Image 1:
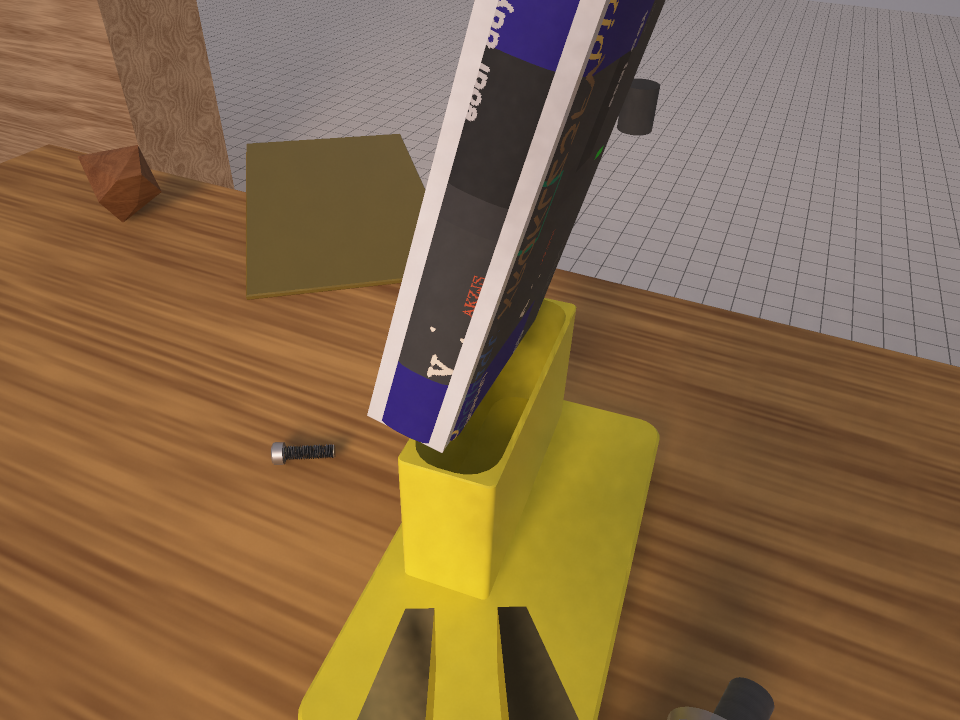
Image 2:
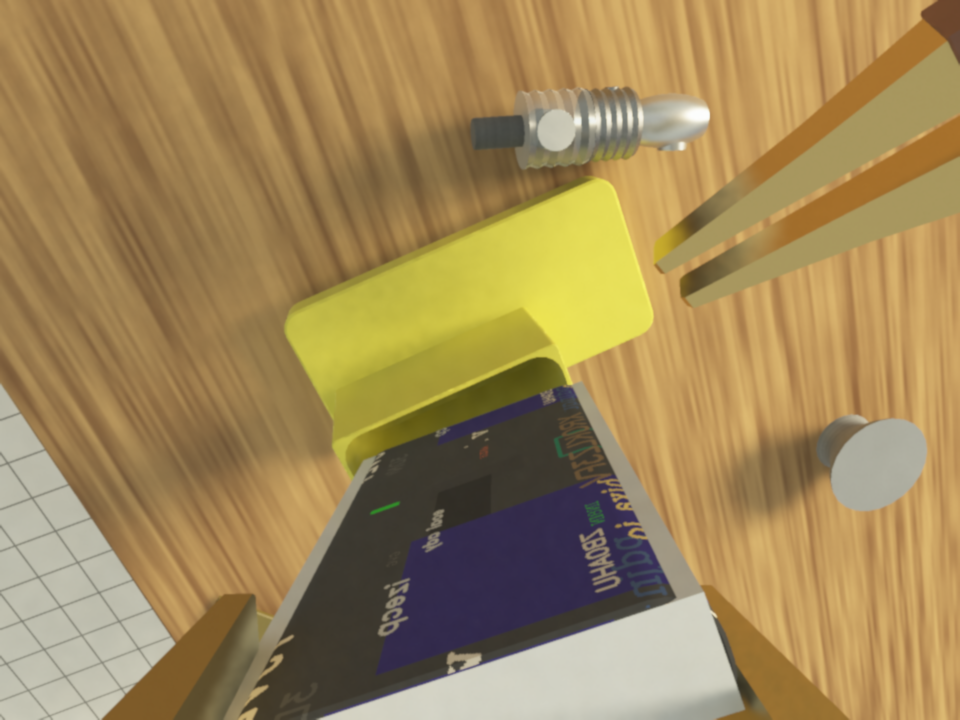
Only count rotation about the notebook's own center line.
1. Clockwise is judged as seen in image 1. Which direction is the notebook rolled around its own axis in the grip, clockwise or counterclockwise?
counterclockwise

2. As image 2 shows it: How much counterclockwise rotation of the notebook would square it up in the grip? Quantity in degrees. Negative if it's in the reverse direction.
-21

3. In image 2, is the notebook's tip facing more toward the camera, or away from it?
away

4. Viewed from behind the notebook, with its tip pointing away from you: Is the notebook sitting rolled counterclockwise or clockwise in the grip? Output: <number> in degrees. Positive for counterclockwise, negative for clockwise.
21

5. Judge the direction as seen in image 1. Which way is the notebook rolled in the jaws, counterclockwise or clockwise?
counterclockwise
